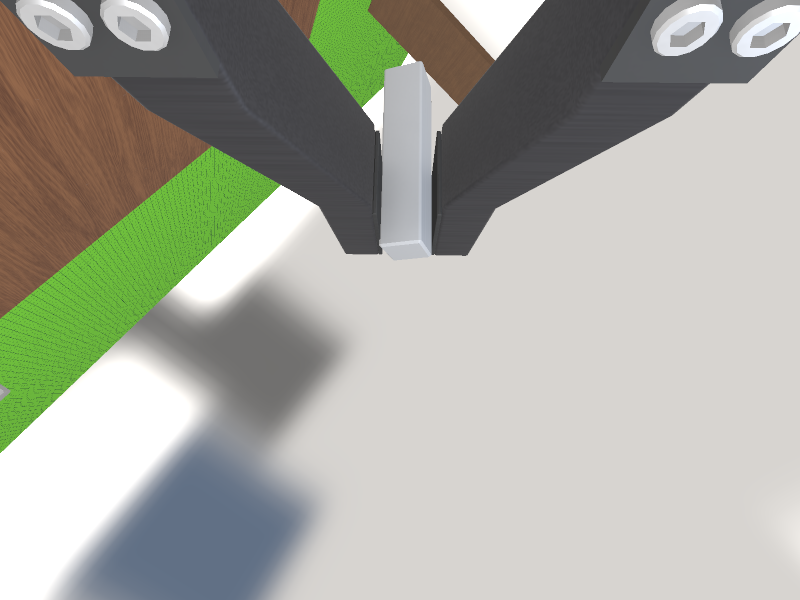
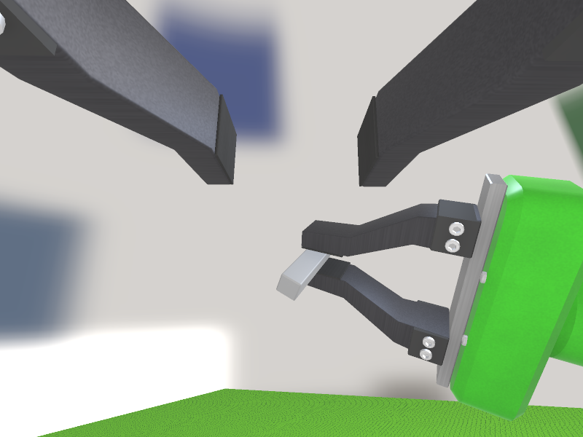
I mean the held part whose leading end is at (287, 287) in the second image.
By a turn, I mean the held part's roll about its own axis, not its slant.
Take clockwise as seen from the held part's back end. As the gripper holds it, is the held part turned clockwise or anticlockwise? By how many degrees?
Anticlockwise, 18°

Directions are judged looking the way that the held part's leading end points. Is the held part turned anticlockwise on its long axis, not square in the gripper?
Yes
